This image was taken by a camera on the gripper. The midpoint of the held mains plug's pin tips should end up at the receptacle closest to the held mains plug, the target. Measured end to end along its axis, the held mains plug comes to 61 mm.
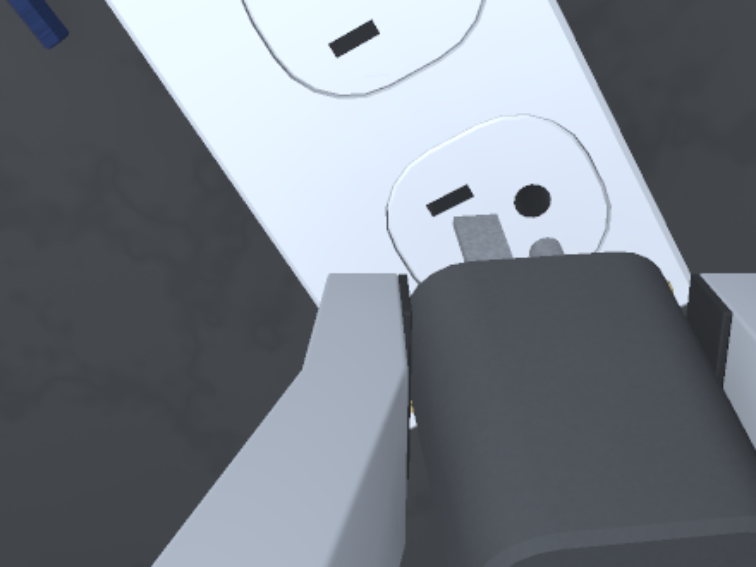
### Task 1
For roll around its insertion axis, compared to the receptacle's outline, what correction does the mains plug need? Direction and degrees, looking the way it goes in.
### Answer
Counterclockwise 30°

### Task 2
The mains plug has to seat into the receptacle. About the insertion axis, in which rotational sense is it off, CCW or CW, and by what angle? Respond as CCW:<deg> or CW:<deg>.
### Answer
CW:30

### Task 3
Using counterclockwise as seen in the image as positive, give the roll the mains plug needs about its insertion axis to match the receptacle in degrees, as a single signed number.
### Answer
30

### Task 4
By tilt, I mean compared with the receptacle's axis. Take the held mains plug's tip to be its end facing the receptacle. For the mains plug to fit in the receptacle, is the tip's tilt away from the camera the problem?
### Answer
No

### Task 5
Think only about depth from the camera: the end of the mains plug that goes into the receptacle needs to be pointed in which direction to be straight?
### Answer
Away from the camera

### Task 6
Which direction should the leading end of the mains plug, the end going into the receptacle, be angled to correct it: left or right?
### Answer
right

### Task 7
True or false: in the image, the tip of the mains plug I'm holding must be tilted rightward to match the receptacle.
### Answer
True
